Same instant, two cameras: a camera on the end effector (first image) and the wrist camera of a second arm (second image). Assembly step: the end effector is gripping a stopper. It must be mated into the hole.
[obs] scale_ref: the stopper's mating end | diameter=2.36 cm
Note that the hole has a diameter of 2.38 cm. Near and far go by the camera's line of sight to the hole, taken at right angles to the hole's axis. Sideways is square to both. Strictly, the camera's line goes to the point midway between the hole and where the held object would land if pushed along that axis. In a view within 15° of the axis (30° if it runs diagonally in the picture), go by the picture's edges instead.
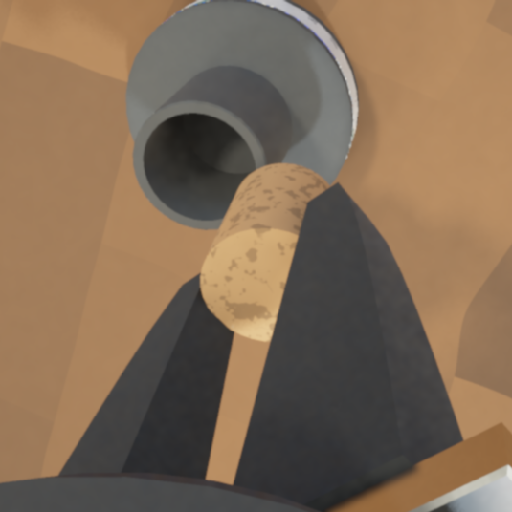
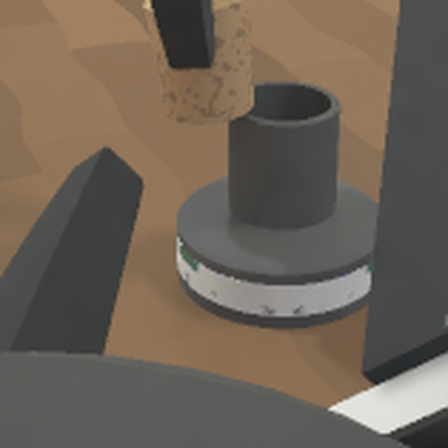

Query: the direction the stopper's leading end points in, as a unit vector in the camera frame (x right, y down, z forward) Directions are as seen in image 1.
[0.02, -0.54, 0.84]
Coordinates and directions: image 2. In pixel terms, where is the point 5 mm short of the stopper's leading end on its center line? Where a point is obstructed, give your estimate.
(207, 88)
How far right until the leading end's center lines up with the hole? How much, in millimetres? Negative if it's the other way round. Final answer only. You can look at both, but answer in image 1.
-19.7
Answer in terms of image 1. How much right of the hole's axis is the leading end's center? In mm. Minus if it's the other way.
19.7
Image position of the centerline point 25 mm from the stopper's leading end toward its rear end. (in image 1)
(271, 278)
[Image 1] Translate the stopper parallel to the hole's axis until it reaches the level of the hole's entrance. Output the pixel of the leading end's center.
(288, 207)
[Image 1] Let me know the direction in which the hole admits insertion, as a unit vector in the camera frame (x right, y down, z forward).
[0.09, -0.45, 0.89]
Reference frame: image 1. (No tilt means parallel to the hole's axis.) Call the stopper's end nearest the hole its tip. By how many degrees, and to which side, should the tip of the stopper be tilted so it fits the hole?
6.6° to the right
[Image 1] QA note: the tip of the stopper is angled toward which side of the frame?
Left
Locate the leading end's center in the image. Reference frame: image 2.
(210, 107)
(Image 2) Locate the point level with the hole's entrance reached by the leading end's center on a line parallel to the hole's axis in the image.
(210, 112)
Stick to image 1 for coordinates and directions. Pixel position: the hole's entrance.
(199, 168)
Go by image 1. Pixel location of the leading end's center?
(286, 210)
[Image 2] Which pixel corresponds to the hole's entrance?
(284, 101)
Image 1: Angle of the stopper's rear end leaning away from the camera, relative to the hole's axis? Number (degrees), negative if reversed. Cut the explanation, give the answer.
3.1
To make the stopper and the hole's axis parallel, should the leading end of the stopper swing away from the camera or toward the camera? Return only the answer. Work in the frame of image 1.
Away
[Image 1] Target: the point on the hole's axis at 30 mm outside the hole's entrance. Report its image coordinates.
(152, 229)
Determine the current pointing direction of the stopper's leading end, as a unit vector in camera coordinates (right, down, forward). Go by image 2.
[0.06, 0.93, 0.37]
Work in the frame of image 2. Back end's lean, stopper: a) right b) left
b
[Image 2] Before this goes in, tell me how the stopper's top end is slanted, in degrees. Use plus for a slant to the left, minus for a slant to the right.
+7.1°
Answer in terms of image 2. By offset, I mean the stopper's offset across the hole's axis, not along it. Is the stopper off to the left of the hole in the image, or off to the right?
It's off to the left.
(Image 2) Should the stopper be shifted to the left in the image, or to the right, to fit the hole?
It should be shifted to the right.
